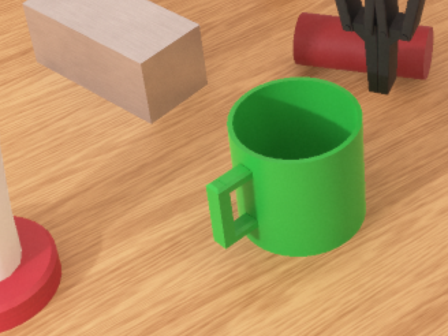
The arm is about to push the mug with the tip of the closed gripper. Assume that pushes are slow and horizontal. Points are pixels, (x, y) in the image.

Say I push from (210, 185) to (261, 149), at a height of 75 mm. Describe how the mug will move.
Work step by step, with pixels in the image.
In the image, it goes mostly right.
The center of mass is at (293, 178). Projected to the push's height, it's at (289, 131).
The push's line passes through the center of mass.
Pushing right, through the center of mass, slides it with almost no turn.
Answer: It slides along with almost no turn.
